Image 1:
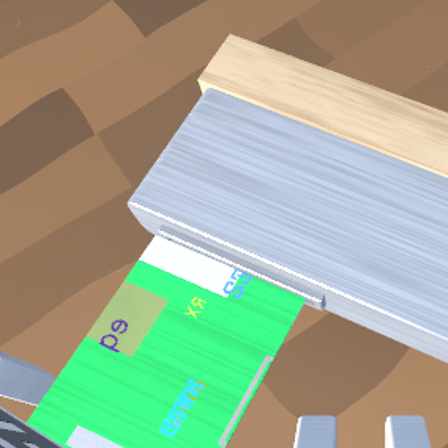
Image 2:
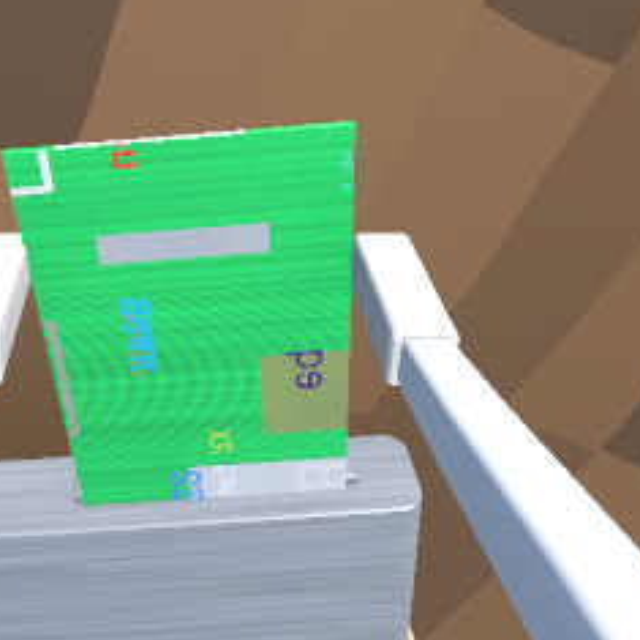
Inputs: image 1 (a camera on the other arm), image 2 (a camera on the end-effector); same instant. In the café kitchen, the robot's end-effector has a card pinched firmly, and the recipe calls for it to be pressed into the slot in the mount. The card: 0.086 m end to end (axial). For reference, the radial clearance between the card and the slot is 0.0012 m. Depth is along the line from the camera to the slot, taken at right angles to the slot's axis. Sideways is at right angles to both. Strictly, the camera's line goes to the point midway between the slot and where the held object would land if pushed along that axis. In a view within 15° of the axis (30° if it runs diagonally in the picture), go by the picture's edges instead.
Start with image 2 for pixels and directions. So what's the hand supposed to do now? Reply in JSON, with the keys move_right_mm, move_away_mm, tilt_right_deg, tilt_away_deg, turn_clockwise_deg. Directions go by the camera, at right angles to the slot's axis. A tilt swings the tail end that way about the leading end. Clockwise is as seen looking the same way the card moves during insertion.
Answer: {"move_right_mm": 0.4, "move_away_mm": 9.0, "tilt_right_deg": 1, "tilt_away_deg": 3, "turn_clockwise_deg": -1}

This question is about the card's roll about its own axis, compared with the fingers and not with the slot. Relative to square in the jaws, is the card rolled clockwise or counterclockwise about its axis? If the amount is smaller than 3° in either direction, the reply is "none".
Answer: none
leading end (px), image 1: (229, 266)
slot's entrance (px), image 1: (239, 271)
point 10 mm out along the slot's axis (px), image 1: (224, 296)
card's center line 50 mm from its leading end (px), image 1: (144, 405)
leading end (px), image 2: (214, 496)
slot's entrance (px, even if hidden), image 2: (213, 470)
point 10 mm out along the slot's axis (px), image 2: (211, 437)
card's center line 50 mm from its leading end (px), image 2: (195, 314)
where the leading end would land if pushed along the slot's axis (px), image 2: (214, 506)
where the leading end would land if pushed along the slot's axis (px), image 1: (234, 258)

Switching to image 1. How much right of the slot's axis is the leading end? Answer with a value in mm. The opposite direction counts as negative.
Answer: -3.4

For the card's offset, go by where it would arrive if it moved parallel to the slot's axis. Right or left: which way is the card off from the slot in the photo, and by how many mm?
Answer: Left, 3.4 mm
